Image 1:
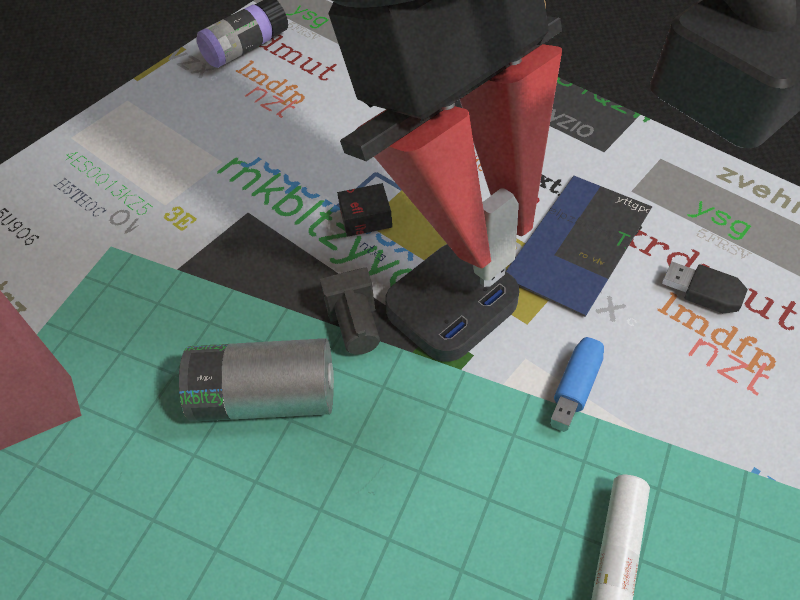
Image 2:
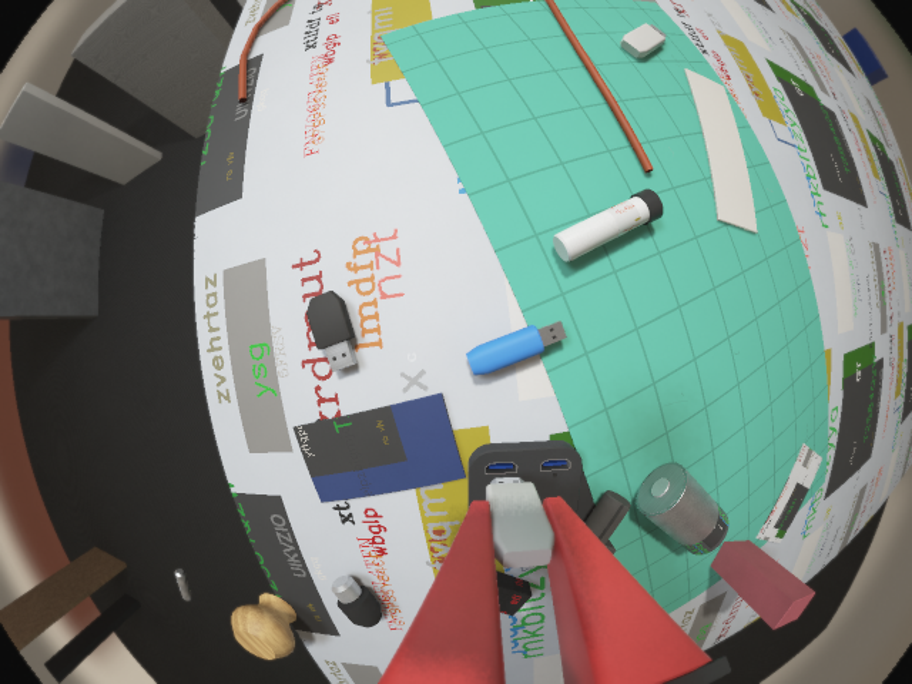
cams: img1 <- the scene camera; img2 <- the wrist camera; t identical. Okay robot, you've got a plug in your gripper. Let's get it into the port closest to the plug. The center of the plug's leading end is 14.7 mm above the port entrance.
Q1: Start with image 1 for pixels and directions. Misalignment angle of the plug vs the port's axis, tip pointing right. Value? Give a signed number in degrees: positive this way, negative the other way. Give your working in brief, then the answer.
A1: Tip at (494, 277)
30 mm back along its center line: (495, 233)
If it were straight, that would be at (498, 235)
The difference has a component of 2.8 px left
At about 2.38 px/mm, that's 2.8 / 2.38 = 1.2 mm
Its rear end leans asin(1.2 / 30) = 2° that way, so its tip points right
Answer: 2
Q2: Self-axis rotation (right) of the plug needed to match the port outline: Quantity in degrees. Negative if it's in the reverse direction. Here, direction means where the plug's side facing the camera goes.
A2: 1
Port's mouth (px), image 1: (493, 295)
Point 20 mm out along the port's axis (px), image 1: (495, 270)
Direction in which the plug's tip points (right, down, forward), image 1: [0.08, 0.60, 0.79]
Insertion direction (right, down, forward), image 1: [0.05, 0.58, 0.81]
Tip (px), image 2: (507, 481)
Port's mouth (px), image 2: (501, 468)
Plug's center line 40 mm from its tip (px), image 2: (522, 539)
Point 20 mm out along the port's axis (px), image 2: (506, 487)
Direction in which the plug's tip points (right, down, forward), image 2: [-0.01, -0.11, 0.99]
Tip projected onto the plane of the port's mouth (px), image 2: (503, 468)
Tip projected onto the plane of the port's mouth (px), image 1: (492, 296)
